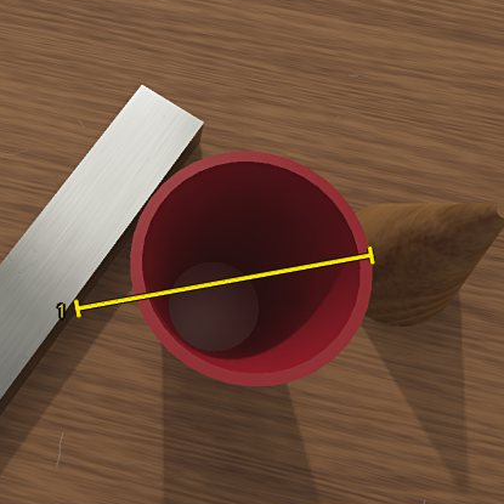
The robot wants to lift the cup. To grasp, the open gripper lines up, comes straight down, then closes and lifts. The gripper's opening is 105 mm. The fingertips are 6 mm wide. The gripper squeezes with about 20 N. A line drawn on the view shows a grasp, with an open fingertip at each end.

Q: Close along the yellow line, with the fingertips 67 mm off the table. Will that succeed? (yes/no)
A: yes
